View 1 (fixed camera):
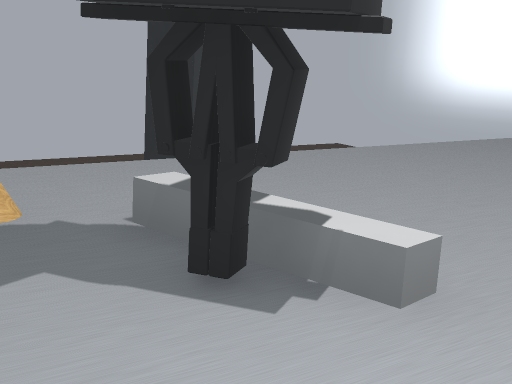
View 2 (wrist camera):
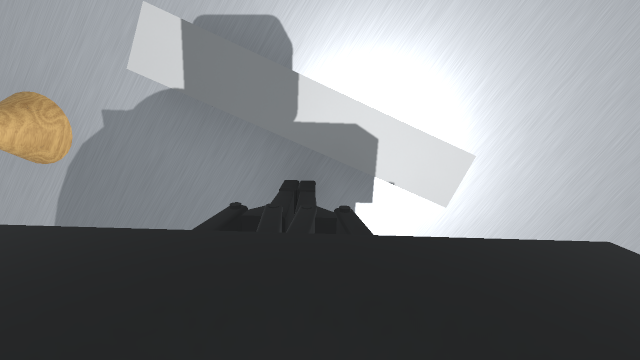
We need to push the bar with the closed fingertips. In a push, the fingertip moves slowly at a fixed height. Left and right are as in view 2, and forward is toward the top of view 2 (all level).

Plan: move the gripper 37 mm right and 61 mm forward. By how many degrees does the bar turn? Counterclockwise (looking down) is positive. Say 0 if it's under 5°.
30
